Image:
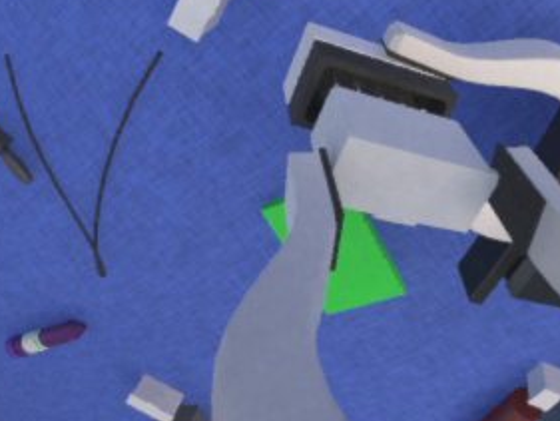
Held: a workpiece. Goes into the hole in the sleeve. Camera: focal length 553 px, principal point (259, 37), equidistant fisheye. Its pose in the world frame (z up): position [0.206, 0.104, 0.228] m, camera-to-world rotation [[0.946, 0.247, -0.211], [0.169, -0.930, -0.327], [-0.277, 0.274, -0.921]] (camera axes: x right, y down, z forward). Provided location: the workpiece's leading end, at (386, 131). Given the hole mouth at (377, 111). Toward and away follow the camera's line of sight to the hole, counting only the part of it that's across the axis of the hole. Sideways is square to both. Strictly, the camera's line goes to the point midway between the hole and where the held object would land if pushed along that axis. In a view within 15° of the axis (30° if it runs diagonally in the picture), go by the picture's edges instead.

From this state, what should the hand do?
It's lined up and straight, so guide it straight in.
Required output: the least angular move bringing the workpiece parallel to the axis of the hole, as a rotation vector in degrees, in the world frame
[0, 0, 0]
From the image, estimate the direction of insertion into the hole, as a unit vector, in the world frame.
[-0.32, 0.01, -0.95]
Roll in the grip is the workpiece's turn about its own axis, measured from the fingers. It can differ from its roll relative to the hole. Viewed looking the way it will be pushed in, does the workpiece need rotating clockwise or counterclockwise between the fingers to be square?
counterclockwise
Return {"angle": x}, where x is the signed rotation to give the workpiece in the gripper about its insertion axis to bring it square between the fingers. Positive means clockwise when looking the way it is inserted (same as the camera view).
{"angle": -17}
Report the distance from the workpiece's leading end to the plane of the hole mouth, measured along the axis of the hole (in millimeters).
9.2 mm
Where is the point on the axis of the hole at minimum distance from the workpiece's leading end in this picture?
(387, 130)
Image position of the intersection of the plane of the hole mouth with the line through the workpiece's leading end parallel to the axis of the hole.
(377, 112)
